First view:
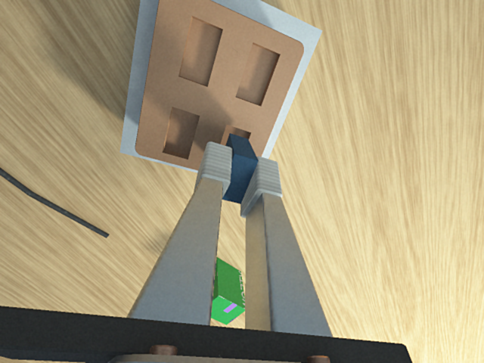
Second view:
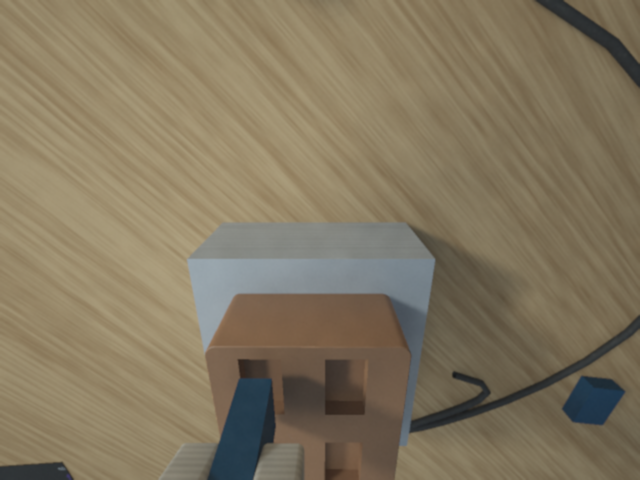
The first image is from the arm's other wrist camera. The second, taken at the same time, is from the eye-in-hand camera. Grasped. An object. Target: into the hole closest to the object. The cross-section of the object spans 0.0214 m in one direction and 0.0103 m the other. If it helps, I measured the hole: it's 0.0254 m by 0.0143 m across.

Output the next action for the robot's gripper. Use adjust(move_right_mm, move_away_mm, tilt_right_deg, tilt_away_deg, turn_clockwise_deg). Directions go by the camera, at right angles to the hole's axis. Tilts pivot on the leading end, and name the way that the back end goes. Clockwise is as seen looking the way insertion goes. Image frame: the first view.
adjust(0.2, -0.4, 0, 0, 0)
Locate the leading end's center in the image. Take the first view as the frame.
(232, 154)
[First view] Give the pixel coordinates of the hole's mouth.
(231, 150)
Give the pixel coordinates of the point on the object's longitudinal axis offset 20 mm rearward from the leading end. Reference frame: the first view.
(235, 169)
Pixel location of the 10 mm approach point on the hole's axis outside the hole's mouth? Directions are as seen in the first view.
(233, 156)
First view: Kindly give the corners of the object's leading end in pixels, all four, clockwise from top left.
(229, 132), (248, 138), (235, 174), (217, 169)
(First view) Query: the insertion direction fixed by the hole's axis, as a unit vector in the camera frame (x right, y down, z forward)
[-0.12, -0.45, 0.89]
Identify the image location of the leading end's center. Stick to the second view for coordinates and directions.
(258, 402)
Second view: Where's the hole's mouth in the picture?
(262, 388)
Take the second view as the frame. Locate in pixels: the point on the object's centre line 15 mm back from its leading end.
(248, 449)
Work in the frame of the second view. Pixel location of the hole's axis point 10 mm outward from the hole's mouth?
(256, 414)
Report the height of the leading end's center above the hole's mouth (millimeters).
6.1
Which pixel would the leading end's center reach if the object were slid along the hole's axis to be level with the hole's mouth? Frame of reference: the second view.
(261, 387)
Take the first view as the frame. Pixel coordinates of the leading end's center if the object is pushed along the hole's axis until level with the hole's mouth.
(231, 150)
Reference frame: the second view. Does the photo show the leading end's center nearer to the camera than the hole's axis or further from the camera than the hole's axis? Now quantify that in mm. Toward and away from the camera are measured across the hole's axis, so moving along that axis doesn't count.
0.4 mm nearer
